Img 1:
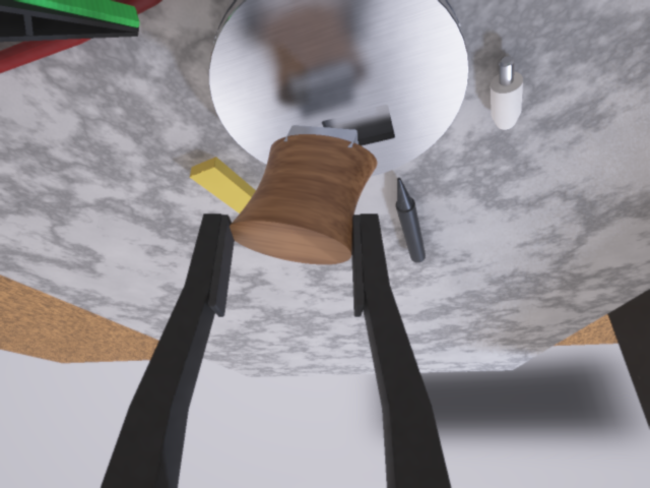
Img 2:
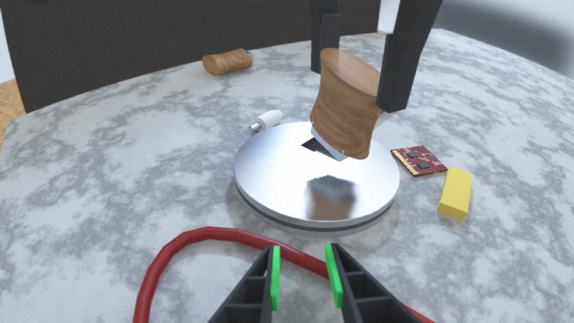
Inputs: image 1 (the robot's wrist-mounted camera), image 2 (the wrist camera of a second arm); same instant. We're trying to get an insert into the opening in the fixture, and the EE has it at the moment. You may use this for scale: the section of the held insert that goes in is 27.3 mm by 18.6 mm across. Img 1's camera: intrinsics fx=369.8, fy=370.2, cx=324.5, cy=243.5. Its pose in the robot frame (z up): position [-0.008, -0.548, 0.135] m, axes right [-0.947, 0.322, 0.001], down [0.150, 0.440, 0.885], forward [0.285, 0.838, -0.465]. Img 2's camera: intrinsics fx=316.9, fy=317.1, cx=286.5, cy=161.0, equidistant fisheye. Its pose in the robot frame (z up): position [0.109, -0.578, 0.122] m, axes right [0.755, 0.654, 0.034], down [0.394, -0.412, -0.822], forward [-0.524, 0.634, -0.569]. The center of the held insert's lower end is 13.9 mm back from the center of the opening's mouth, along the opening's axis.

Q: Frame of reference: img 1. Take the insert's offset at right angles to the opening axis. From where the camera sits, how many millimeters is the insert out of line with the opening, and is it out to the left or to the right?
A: 14.1 mm, to the left
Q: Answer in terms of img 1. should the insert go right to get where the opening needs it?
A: yes
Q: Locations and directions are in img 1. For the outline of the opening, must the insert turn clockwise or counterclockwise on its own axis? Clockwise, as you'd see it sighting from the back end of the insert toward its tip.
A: counterclockwise
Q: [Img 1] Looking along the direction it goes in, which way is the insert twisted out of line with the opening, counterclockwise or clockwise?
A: It's twisted 11° clockwise out of line.
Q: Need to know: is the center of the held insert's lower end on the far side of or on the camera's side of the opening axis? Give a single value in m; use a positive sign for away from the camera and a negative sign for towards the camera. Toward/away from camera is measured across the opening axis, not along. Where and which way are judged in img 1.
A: -0.0065
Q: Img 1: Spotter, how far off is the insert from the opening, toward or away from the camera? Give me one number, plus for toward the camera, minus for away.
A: +6.5 mm
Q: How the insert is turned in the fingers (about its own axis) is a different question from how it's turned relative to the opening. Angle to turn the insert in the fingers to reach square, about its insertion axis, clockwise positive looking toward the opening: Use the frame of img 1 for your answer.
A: +7°
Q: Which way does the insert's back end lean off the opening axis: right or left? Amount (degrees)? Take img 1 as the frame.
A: 15° left
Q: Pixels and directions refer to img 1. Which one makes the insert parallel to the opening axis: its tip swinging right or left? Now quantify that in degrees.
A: 15° left
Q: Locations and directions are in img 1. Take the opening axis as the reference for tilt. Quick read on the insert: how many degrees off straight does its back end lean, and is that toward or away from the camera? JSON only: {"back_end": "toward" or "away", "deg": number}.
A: {"back_end": "toward", "deg": 7}
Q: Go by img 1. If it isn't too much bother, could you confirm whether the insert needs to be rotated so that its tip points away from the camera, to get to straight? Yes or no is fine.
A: No
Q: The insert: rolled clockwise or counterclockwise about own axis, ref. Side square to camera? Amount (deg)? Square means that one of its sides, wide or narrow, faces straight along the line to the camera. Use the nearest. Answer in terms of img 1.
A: 24° counterclockwise
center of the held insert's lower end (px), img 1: (327, 144)
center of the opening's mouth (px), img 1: (359, 129)
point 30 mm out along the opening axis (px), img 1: (362, 184)
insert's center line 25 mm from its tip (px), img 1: (309, 187)
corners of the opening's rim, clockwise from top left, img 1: (320, 121), (387, 104), (395, 138), (334, 152)
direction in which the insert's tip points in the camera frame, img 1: [0.27, -0.80, 0.54]
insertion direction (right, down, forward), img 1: [0.00, -0.89, 0.47]
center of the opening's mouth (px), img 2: (326, 147)
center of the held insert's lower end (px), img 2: (336, 141)
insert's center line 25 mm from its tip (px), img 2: (344, 110)
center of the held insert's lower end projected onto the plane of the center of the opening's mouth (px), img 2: (333, 161)
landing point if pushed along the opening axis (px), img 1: (327, 120)
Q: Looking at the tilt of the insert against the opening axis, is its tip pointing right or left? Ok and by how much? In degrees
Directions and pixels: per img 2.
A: 6° left
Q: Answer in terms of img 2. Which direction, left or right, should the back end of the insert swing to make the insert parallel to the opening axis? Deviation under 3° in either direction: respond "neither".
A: left
